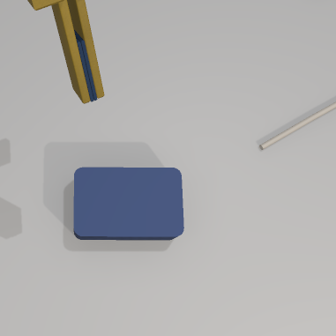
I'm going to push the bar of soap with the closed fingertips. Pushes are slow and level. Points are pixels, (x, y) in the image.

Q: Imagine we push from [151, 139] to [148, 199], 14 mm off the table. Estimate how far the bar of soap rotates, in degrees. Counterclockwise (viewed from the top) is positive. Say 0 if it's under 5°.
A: -25
